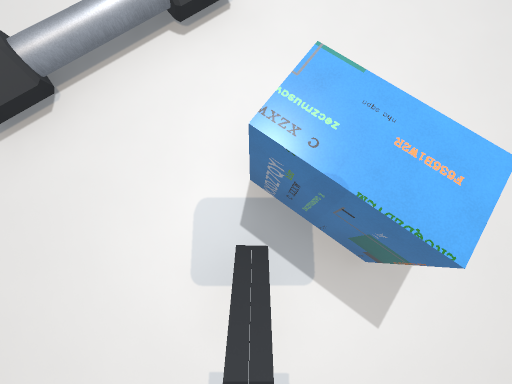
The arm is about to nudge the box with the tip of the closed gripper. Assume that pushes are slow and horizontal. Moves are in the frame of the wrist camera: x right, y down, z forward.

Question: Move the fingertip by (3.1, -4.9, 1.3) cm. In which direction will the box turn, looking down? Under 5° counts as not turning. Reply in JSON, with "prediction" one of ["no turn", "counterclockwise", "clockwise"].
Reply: {"prediction": "clockwise"}
